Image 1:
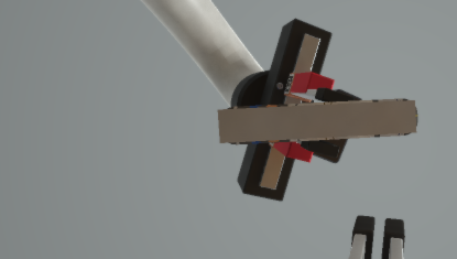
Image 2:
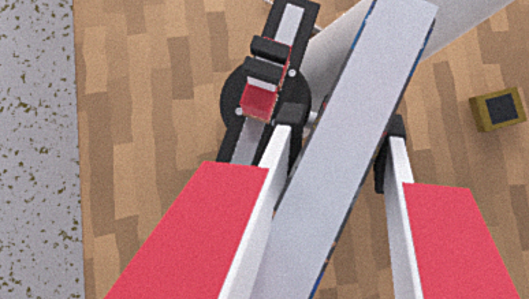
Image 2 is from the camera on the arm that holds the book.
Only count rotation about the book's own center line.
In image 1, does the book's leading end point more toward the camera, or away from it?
toward

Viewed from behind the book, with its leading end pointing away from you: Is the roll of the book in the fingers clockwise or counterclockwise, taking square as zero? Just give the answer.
clockwise

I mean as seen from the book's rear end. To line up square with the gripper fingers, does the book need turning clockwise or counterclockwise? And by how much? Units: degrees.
counterclockwise, 19.8°
